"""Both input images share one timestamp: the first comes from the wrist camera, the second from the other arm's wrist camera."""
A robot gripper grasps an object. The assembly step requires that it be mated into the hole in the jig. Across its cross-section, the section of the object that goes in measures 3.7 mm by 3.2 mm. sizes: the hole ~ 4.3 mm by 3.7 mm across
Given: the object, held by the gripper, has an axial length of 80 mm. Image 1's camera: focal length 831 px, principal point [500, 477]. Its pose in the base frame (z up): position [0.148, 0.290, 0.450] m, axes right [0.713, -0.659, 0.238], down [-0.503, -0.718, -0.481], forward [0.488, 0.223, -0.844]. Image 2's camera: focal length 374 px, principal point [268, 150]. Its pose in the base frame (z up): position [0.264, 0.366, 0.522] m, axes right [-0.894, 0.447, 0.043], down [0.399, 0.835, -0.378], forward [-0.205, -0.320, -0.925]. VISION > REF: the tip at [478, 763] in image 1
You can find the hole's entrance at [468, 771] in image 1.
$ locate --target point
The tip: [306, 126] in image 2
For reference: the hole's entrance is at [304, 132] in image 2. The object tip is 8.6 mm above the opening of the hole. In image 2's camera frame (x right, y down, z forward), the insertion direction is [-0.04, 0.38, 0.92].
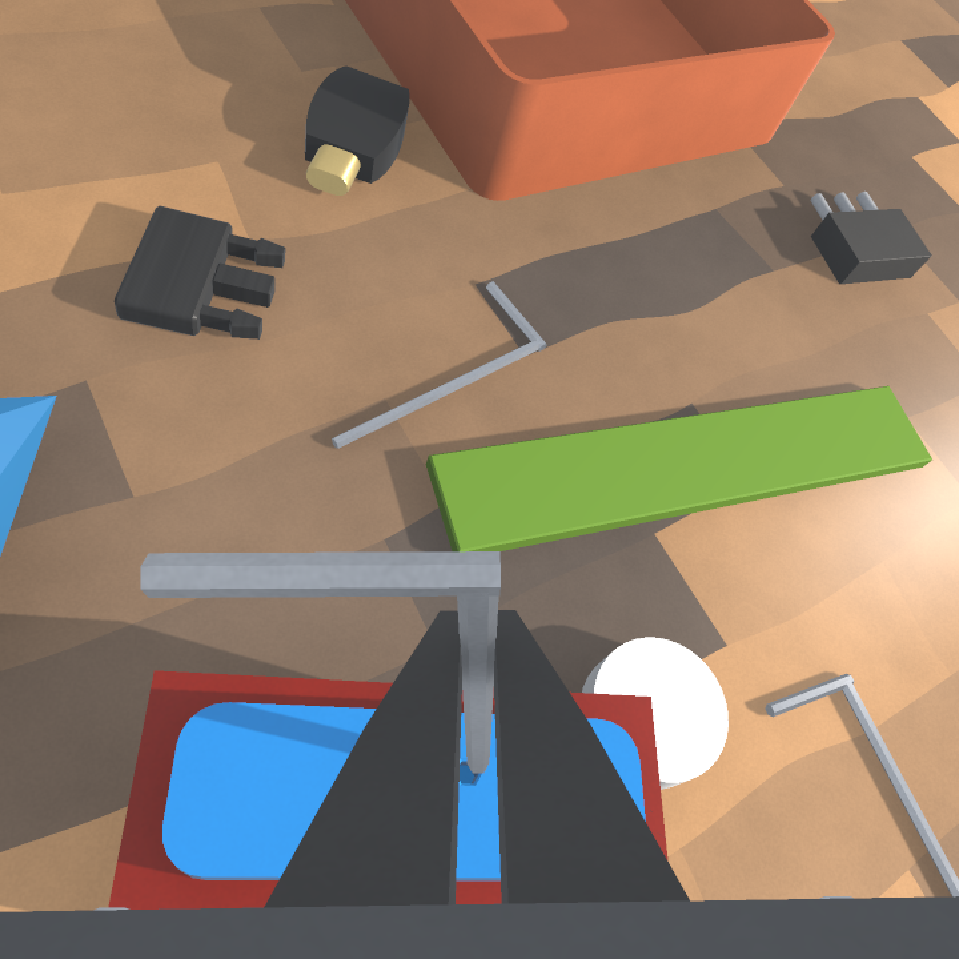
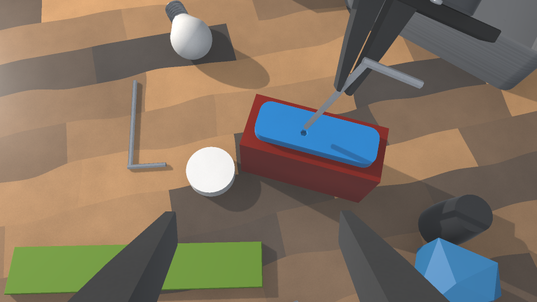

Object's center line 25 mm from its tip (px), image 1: [478, 726]
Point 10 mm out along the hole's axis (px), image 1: [480, 760]
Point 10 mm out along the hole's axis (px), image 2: [306, 126]
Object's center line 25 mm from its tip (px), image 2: [321, 110]
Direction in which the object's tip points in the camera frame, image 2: [-0.25, 0.30, 0.92]
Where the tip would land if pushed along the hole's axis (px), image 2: [304, 132]
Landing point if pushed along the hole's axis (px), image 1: [467, 772]

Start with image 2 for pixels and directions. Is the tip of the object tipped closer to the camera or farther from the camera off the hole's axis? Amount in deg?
0 degrees

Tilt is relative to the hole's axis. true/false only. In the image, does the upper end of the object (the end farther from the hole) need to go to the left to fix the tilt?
true

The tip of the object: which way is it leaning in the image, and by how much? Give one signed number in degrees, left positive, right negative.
13°

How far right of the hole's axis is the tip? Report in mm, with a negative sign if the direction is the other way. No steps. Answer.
0.1
